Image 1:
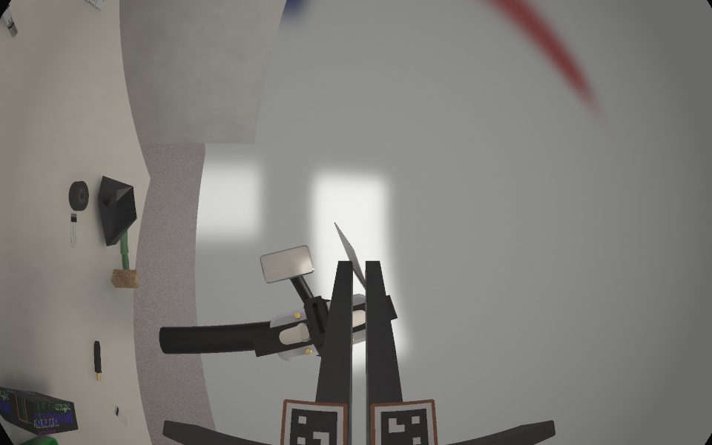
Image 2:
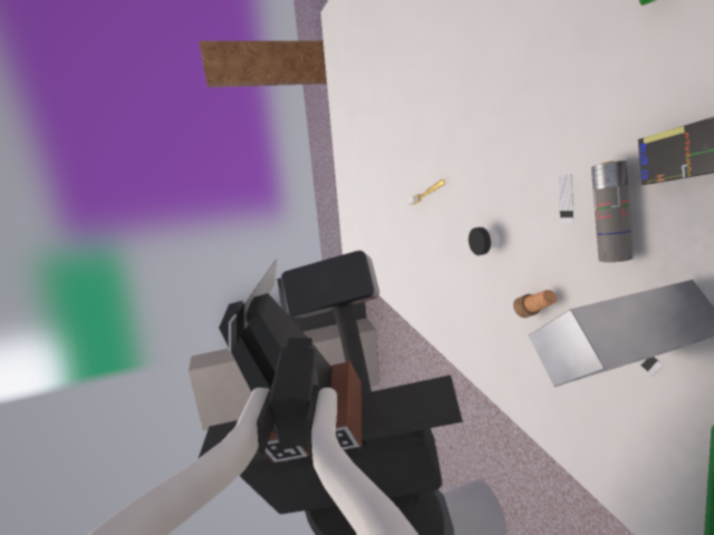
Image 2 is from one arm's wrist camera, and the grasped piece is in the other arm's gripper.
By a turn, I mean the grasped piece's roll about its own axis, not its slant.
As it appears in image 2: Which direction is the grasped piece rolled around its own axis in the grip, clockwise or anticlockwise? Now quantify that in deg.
clockwise, 30.0°
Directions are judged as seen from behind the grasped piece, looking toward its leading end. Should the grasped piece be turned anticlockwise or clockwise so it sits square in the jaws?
clockwise
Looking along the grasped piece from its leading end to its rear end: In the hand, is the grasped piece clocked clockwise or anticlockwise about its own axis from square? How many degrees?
clockwise, 30.0°
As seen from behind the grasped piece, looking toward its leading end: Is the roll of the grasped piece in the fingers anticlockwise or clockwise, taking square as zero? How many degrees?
anticlockwise, 30.0°
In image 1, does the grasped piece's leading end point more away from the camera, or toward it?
away
